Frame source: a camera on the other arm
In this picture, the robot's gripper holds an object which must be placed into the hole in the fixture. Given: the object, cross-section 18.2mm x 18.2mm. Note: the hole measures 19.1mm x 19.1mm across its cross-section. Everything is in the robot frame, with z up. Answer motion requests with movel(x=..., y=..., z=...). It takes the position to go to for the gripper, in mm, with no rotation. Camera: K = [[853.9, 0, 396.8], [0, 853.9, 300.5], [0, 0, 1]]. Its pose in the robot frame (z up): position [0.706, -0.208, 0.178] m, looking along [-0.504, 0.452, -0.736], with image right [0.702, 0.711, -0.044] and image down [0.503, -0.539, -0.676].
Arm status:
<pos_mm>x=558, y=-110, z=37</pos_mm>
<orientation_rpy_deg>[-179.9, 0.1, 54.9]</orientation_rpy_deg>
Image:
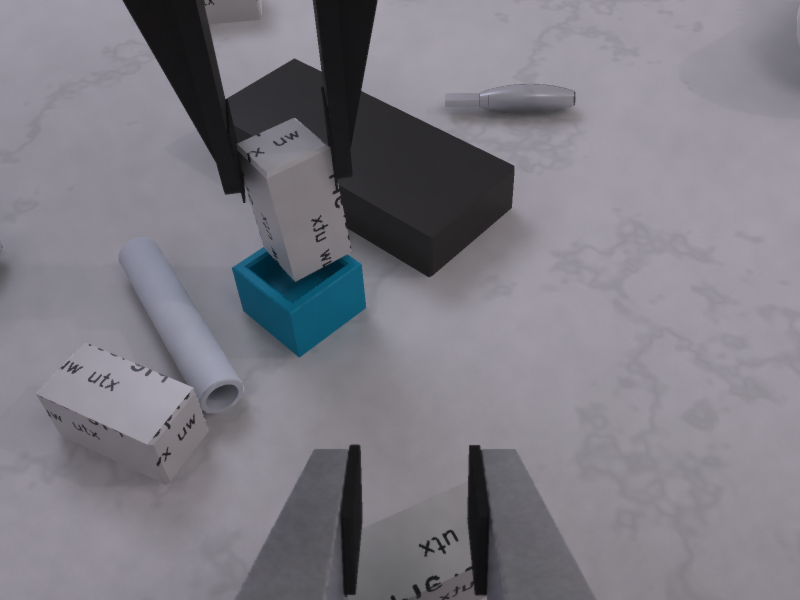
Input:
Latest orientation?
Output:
[-179.9, 0.1, 54.9]

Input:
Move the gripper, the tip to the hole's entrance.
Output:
movel(x=559, y=-115, z=36)
